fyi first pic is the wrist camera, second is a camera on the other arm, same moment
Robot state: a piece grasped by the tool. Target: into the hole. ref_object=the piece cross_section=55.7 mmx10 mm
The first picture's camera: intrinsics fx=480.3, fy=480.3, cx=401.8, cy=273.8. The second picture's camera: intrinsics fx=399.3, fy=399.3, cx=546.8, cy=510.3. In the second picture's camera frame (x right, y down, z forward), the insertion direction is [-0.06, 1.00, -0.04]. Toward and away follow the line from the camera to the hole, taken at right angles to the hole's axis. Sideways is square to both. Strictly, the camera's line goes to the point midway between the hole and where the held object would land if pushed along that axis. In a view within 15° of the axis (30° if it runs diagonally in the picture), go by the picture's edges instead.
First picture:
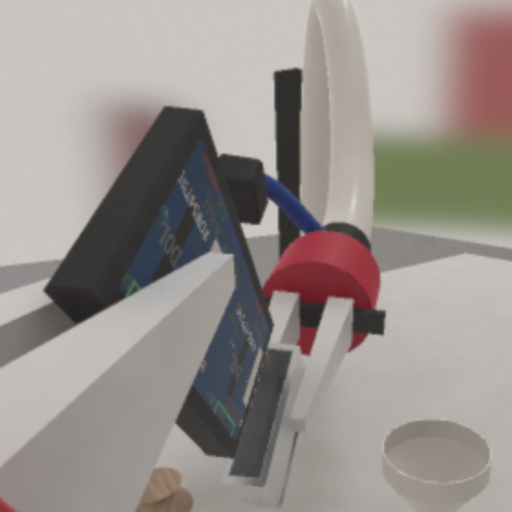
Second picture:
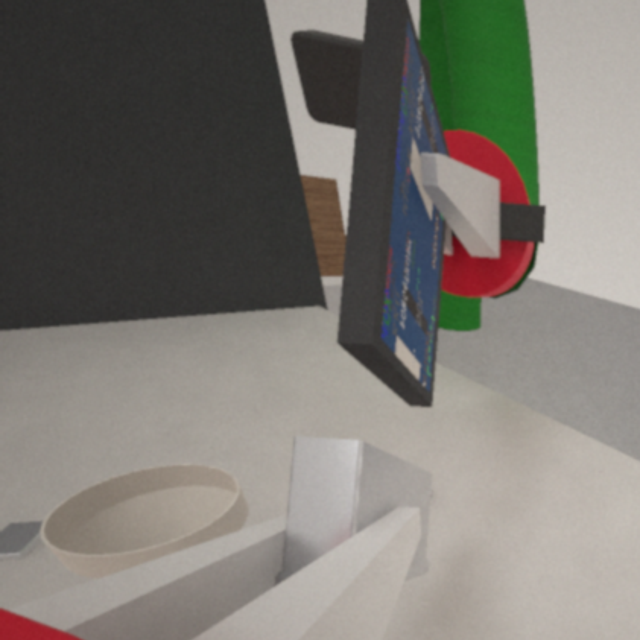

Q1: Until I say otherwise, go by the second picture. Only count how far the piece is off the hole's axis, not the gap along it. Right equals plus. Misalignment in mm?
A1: 2.8 mm
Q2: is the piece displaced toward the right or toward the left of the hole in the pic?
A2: toward the right
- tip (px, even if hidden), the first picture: (243, 385)
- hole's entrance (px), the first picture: (263, 407)
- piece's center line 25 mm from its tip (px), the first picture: (228, 357)
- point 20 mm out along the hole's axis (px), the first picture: (254, 390)
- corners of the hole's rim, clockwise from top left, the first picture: (267, 348), (292, 350), (259, 478), (230, 474)
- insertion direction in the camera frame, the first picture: [-0.05, 0.58, 0.81]
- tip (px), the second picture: (394, 383)
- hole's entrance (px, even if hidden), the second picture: (379, 459)
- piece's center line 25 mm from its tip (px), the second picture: (399, 312)
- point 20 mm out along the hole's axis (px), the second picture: (383, 401)
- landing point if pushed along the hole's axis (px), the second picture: (387, 460)
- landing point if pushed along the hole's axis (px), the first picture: (257, 409)
